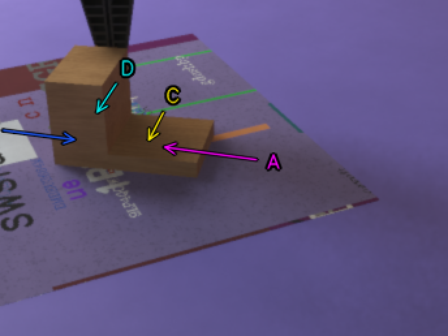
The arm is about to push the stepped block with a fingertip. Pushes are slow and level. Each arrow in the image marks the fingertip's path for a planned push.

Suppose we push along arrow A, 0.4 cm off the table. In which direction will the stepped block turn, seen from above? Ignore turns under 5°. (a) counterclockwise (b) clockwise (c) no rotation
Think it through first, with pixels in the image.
The push goes from (256, 159) to (165, 147).
In the image, it goes mostly left.
The center of mass is at (107, 114). Projected to the push's height, it's at (109, 141).
The push's line passes through the center of mass.
Pushing left, through the center of mass, slides it with almost no turn.
Answer: c
